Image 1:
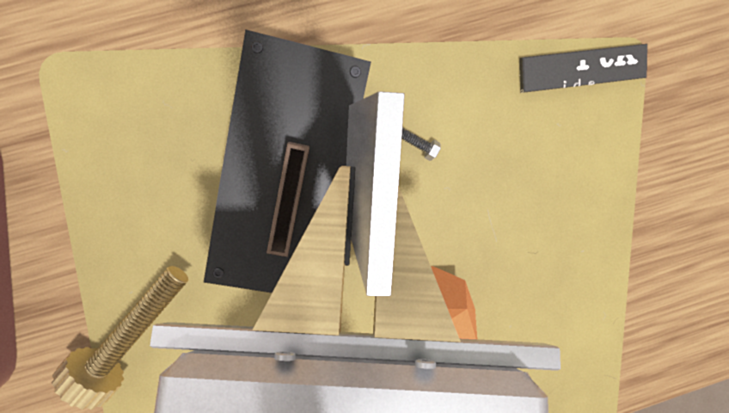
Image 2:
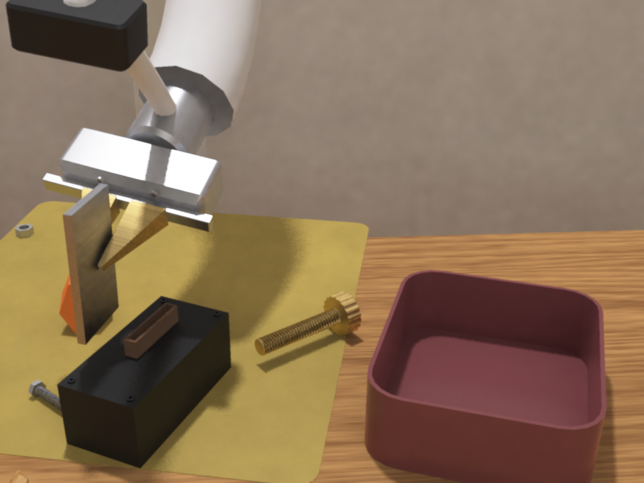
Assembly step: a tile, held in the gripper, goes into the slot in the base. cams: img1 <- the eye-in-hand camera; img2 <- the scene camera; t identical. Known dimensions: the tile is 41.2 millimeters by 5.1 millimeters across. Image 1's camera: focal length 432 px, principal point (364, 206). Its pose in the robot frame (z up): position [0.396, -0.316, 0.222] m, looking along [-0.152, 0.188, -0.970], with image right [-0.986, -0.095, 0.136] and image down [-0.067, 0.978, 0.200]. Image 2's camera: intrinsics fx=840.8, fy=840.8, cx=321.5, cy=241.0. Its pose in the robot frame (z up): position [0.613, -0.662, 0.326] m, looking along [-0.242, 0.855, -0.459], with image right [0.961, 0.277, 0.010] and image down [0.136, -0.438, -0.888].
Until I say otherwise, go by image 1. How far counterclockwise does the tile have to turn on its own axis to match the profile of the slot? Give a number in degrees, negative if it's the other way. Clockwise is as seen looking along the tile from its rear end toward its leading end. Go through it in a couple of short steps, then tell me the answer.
Across its leading end, its midline runs from (346, 161) to (359, 161)
Matched to the slot, that would run from (346, 159) to (359, 162)
So it's rolled about 10° counterclockwise
Final answer: -10
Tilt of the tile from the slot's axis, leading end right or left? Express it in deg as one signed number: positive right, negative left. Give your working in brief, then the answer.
Leading end at (353, 161)
50 mm back along its center line: (367, 178)
If it were straight, that would be at (373, 179)
The difference has a component of 5.7 px left
At about 3.67 px/mm, that's 5.7 / 3.67 = 1.6 mm
Its rear end leans asin(1.6 / 50) = 2° that way, so its leading end points right
Final answer: 2
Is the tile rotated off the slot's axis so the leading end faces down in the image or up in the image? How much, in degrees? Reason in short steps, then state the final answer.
Leading end at (353, 161)
50 mm back along its center line: (367, 178)
If it were straight, that would be at (373, 179)
The difference has a component of 1.2 px up in the image
At about 3.69 px/mm, that's 1.2 / 3.69 = 0.3 mm
Its rear end leans asin(0.3 / 50) = 0° that way
Final answer: 0°
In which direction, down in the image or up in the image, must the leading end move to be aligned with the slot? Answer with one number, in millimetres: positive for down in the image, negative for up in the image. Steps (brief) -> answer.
Leading end at (353, 161), slot at (287, 201)
Gap along the axis ≈ 4.5 mm
Pushed straight in, it lands at (351, 160)
Its miss has a component of 40.3 px up in the image
Scale that way ≈ 2.53 px/mm
Offset = 40.3 / 2.53 = 15.9 mm
Final answer: 15.9
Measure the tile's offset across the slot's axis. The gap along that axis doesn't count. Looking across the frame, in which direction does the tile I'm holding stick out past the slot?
To the right.
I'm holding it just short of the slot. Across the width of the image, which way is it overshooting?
To the right.
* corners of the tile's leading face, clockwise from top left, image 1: (348, 105), (362, 106), (356, 214), (343, 213)
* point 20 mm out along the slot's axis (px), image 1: (285, 212)
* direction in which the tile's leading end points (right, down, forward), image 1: [-0.10, -0.19, 0.98]
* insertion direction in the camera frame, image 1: [-0.14, -0.20, 0.97]
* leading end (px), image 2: (98, 324)
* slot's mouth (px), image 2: (151, 321)
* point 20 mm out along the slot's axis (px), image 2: (148, 292)
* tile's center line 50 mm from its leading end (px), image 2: (91, 249)
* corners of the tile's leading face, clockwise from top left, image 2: (111, 305), (118, 307), (85, 345), (77, 343)
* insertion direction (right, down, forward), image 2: [-0.01, 0.89, 0.46]
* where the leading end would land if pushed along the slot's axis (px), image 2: (99, 331)
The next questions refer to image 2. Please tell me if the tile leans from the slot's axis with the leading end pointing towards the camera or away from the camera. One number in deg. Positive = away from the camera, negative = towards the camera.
1
